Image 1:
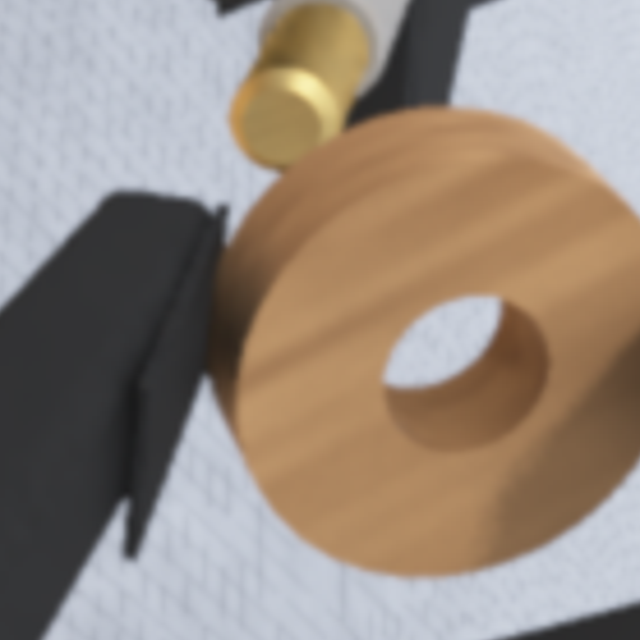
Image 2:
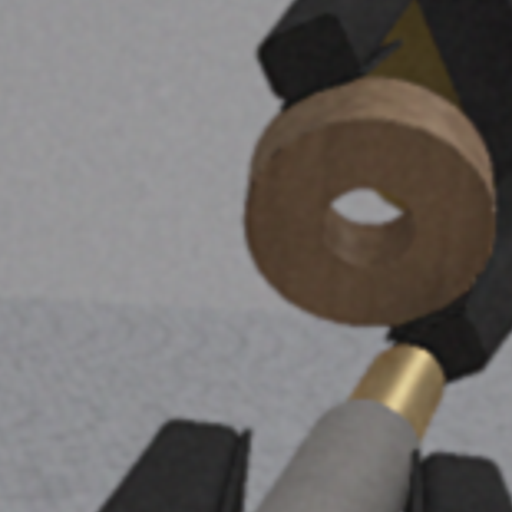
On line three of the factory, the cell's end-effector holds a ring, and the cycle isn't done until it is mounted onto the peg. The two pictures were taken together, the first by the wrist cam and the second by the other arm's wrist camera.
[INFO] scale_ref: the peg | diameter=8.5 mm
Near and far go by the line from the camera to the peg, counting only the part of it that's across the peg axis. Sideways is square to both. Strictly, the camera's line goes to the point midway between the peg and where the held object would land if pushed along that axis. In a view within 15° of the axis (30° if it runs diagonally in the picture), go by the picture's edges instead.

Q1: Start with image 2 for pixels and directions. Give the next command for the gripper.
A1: Swing the ring's tail end 10° right and 21° toward the bottom of the picture, pivoting on its leading end. Move the ring 8.6 mm right and 10.9 mm toward the bottom of the picture. Then push it straight on.
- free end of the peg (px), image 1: (281, 126)
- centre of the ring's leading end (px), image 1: (422, 313)
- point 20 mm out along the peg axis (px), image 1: (237, 216)
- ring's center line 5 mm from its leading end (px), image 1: (446, 345)
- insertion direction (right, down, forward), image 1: [0.04, -0.34, 0.94]
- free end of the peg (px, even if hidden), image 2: (407, 380)
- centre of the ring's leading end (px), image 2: (369, 228)
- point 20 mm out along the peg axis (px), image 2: (436, 328)
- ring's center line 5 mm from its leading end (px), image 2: (370, 205)
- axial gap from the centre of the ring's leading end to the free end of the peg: 23.3 mm
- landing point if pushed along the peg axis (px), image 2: (326, 277)
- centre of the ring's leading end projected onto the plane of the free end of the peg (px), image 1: (450, 196)
